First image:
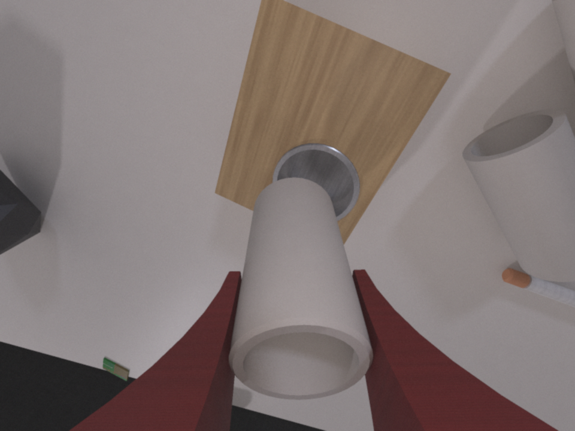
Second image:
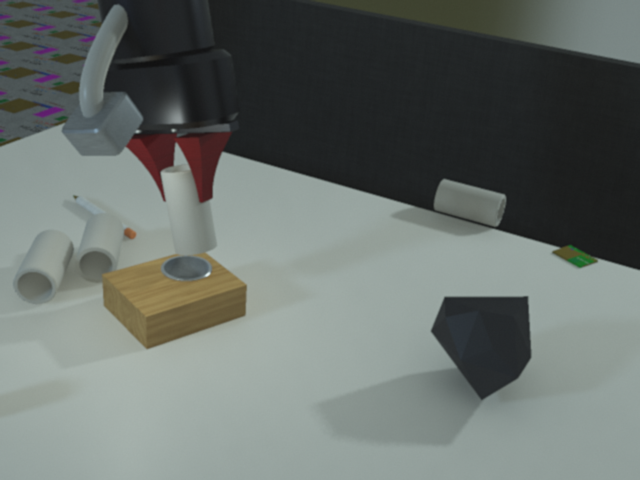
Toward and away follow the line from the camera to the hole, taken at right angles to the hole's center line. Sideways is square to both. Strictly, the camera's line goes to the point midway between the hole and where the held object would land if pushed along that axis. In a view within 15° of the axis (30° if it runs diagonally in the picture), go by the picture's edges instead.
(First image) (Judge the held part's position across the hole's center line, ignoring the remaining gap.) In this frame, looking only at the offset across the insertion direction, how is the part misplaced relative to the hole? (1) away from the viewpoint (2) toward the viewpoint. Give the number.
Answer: 1
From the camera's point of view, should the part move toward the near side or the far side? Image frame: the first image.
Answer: Toward the near side.
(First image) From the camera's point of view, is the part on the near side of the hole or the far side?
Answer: The far side.
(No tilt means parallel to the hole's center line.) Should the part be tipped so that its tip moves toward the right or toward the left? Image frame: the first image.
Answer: Its tip should move toward the right.
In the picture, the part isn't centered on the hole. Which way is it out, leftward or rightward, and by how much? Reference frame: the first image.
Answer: Leftward, 3 mm
